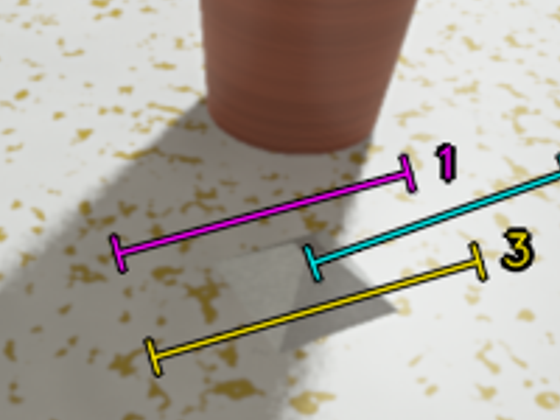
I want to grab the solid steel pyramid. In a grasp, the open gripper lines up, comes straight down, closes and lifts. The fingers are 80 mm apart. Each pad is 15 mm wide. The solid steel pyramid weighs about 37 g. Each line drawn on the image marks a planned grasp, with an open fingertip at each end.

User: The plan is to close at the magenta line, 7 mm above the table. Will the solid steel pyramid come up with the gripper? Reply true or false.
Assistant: false
